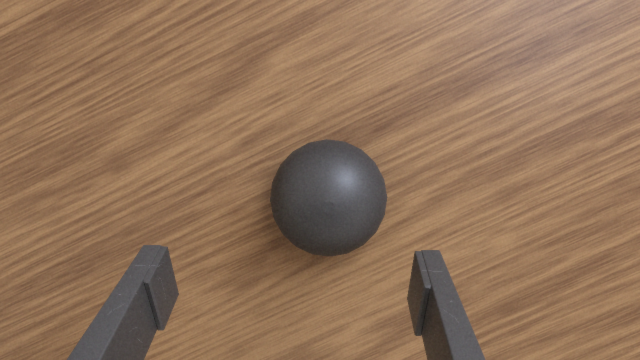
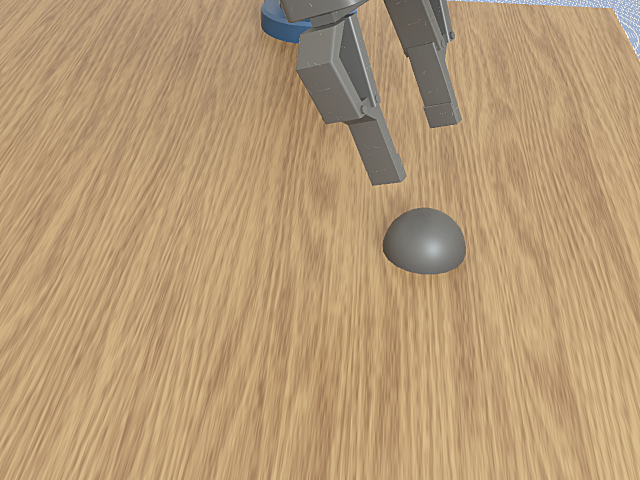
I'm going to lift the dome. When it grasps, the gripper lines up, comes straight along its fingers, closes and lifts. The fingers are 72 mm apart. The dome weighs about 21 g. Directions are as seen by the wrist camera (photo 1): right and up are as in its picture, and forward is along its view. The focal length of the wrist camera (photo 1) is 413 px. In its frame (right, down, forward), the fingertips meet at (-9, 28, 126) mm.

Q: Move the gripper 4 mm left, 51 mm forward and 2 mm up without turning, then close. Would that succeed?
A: No.

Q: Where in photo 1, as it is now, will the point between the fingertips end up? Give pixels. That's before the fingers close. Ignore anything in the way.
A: (291, 240)

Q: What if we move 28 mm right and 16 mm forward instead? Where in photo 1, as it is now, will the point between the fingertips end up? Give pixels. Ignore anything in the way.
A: (376, 262)

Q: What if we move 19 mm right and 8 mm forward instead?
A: (353, 267)

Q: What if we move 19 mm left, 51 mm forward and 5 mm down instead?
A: (254, 258)

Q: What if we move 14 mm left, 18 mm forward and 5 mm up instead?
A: (253, 245)
